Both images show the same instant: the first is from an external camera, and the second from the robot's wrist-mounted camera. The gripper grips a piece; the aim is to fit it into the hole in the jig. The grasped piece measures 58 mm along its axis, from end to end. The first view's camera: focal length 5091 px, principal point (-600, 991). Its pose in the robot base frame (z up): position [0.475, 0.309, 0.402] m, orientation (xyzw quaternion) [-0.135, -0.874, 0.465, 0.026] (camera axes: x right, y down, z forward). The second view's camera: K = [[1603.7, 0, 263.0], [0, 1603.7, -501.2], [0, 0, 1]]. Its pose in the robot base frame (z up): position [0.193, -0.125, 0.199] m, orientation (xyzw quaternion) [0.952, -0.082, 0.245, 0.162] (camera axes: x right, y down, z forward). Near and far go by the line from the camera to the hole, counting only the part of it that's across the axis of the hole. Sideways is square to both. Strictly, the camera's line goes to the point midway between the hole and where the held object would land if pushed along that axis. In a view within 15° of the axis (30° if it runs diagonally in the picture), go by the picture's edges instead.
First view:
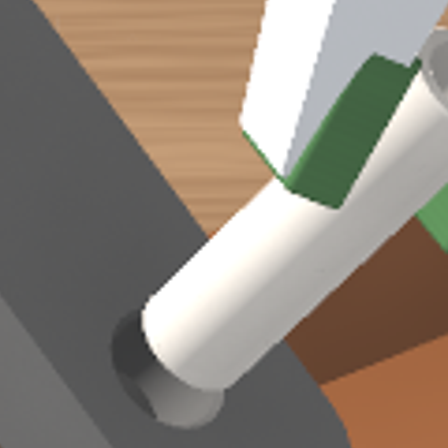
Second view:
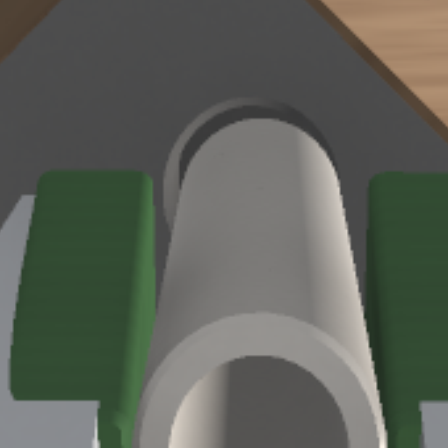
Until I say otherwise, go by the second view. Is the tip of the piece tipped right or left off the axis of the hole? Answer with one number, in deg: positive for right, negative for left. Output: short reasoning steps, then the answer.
Tip at (260, 202)
50 mm back along its center line: (259, 401)
If it were straight, that would be at (262, 324)
The difference has a component of 2.8 px left
At about 15.37 px/mm, that's 2.8 / 15.37 = 0.2 mm
Its back end leans asin(0.2 / 50) = 0° that way
Final answer: 0
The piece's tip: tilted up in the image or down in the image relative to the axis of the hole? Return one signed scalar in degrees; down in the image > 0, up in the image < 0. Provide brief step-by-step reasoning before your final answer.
Tip at (260, 202)
50 mm back along its center line: (259, 401)
If it were straight, that would be at (262, 324)
The difference has a component of 77.9 px down in the image
At about 17.01 px/mm, that's 77.9 / 17.01 = 4.6 mm
Its back end leans asin(4.6 / 50) = 5° that way, so its tip points up in the image
Final answer: -5
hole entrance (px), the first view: (168, 367)
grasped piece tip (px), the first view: (193, 340)
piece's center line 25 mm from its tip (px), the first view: (306, 232)
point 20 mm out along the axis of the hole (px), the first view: (256, 294)
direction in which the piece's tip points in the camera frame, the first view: [-0.45, 0.45, 0.78]
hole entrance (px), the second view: (251, 191)
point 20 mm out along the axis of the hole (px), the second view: (251, 225)
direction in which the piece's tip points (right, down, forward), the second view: [0.00, 0.17, 0.98]
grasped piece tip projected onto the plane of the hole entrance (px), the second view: (260, 191)
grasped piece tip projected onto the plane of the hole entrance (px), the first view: (162, 365)
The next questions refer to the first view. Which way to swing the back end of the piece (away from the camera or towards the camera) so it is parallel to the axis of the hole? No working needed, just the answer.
towards
